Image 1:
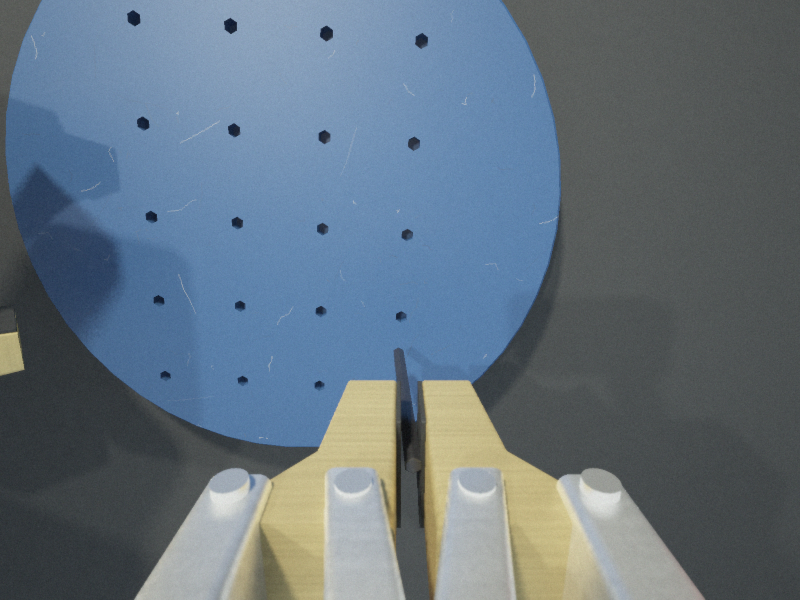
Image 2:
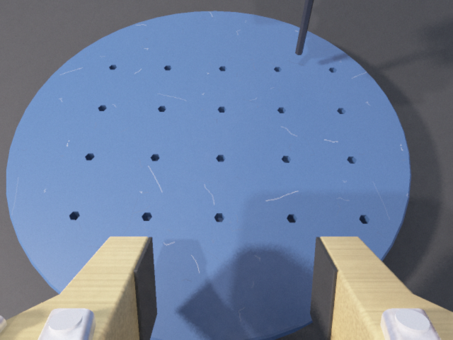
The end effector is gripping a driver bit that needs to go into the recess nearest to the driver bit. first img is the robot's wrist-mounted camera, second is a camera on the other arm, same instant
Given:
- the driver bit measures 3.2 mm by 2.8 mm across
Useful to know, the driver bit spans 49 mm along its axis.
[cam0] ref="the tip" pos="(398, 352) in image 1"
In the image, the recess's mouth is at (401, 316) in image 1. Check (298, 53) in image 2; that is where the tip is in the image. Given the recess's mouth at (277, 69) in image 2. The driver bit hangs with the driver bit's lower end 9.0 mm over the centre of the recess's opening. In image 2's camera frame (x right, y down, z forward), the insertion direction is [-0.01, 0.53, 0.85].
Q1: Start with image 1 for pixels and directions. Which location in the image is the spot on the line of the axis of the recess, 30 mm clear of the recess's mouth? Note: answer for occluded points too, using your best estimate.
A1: (401, 358)
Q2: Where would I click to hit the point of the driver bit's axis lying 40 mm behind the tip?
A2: (409, 435)
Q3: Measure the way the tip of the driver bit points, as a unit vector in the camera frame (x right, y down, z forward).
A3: [-0.05, -0.27, 0.96]
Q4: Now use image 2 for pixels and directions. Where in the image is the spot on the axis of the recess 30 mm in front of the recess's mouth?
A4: (288, 6)
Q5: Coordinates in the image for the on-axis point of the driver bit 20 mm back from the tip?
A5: (308, 7)
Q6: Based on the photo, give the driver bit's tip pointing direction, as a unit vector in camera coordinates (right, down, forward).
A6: [0.00, 0.57, 0.82]
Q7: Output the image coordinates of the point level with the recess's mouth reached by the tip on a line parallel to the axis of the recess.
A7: (295, 69)
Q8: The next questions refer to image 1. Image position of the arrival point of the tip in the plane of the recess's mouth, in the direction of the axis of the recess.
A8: (398, 340)
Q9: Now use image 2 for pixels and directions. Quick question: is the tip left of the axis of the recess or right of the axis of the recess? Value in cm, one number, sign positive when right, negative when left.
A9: 0.74
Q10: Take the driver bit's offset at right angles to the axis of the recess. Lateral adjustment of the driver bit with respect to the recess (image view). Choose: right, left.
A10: Left
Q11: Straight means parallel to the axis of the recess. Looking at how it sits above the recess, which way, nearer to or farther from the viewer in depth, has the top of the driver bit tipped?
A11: Away from the viewer
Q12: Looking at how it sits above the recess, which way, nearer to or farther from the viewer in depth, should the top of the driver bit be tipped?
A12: Toward the viewer
